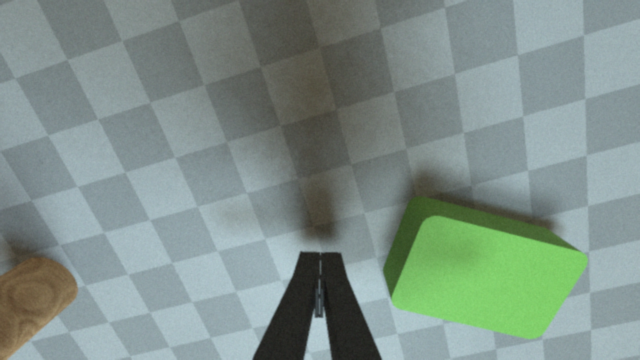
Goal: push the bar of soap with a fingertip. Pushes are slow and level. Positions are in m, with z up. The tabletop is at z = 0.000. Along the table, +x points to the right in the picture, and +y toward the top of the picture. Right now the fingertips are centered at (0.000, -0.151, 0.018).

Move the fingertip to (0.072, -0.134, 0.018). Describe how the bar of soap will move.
It slides, and turns clockwise by about 15° (seen from above).
